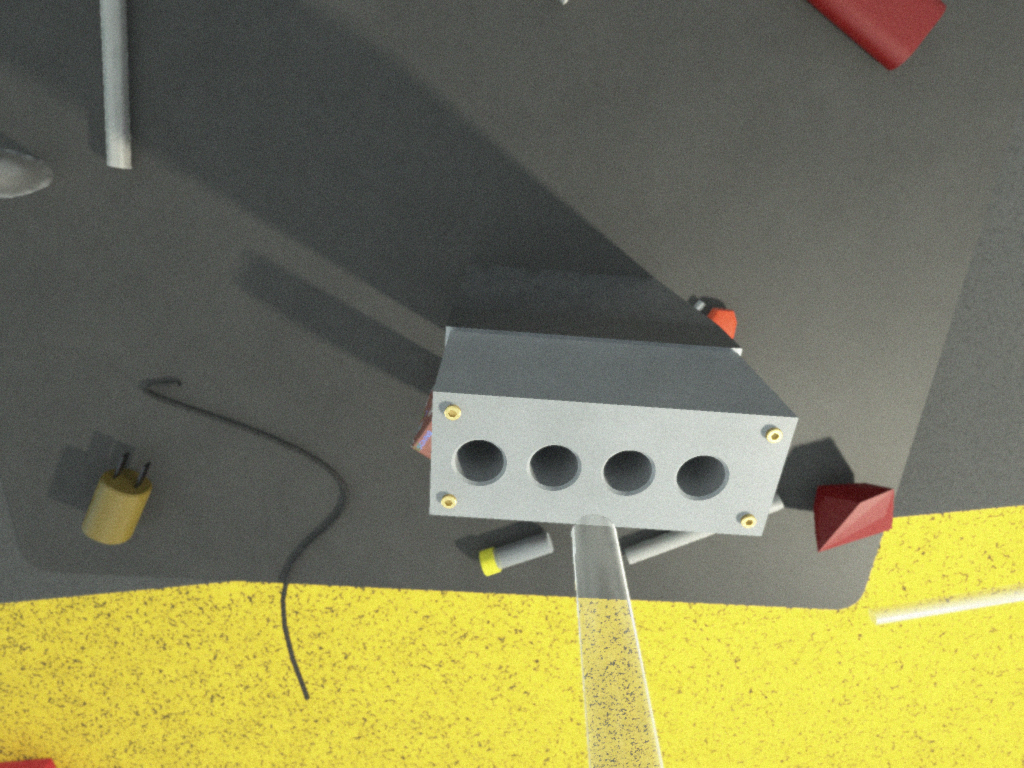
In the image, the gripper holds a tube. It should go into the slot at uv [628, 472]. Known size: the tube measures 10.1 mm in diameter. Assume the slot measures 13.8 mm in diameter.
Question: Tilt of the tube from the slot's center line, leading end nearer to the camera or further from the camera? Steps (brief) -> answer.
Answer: If it were straight, the tube would be seen about 39° from end-on
It's seen about 33° from end-on
Its tail end leans 39 - 33 = 6° nearer to the camera, so its leading end points further from the camera
Answer: Further

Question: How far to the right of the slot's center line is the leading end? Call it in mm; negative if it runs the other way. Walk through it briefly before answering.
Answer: Leading end at (593, 531), slot at (628, 472)
Gap along the axis ≈ 32.5 mm
Pushed straight in, it lands at (578, 456)
Its miss has a component of 43.5 px to the left
Scale that way ≈ 3.6 px/mm
Offset = 43.5 / 3.6 = 12.1 mm
Answer: -12.1

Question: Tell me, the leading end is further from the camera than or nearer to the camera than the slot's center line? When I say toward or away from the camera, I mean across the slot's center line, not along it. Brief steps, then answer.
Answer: Leading end at (593, 531), slot at (628, 472)
Gap along the axis ≈ 32.5 mm
Pushed straight in, it lands at (578, 456)
Its miss has a component of 27.3 px nearer to the camera
Scale that way ≈ 3.04 px/mm
Offset = 27.3 / 3.04 = 9.0 mm
Answer: Nearer

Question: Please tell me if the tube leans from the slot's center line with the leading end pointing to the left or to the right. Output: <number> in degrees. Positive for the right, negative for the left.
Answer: 1
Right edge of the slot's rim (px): (652, 467)
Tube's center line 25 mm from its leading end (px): (603, 605)
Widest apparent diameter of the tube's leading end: 40 px
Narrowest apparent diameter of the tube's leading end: 34 px
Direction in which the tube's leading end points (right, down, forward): [0.05, -0.33, 0.94]
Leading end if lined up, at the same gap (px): (652, 549)
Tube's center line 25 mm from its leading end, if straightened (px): (609, 615)
